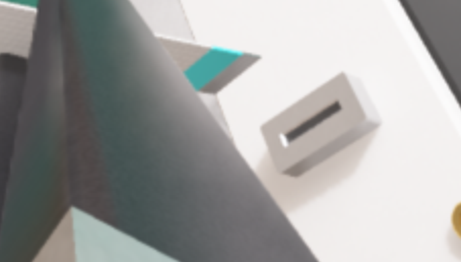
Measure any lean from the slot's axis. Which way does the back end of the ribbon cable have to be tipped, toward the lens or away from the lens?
Toward the lens
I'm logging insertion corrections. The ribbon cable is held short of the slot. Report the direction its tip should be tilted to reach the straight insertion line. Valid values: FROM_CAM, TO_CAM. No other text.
FROM_CAM
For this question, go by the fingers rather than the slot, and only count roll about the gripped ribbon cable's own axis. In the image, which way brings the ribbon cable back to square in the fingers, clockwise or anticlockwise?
anticlockwise
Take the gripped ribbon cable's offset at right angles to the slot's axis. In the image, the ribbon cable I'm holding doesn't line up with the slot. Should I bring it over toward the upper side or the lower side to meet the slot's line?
lower
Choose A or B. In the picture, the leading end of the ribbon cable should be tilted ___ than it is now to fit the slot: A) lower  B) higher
A
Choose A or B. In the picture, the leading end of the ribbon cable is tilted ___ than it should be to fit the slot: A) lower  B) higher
B
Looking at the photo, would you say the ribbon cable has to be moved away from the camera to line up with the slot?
Yes
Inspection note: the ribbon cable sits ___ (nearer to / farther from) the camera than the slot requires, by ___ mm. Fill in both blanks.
Nearer to, 4 mm
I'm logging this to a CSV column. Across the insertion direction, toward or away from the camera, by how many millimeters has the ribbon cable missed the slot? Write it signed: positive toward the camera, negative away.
4
